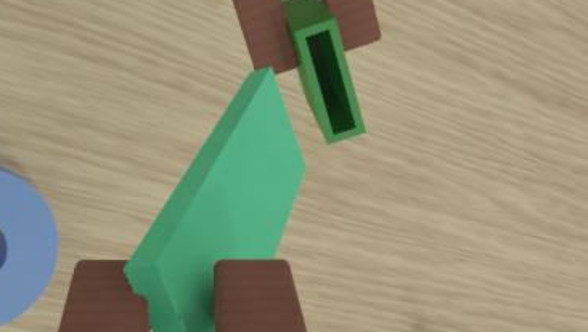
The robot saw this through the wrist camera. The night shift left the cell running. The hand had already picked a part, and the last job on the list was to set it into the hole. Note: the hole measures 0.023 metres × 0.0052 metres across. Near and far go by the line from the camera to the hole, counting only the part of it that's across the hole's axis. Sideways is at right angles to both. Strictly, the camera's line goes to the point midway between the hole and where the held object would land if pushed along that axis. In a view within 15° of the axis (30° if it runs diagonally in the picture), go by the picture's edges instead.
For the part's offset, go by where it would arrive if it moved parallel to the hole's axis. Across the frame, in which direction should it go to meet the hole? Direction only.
right
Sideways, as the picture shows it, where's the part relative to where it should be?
Too far left
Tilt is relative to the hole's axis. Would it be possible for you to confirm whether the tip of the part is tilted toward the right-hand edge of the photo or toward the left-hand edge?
It is tilted toward the right-hand edge.
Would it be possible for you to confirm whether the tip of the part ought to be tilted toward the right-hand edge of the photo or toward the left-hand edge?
It ought to be tilted toward the left-hand edge.
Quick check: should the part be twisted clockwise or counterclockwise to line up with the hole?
clockwise
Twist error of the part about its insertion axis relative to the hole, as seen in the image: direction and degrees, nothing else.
counterclockwise 2.3°
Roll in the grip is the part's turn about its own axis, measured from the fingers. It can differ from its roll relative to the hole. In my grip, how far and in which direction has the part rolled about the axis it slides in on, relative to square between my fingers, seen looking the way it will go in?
21.8° counterclockwise
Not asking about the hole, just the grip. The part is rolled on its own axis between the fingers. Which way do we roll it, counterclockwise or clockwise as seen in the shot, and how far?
Clockwise, 21.8°
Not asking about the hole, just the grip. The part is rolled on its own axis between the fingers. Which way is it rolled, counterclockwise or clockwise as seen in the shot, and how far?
Counterclockwise, 21.8°
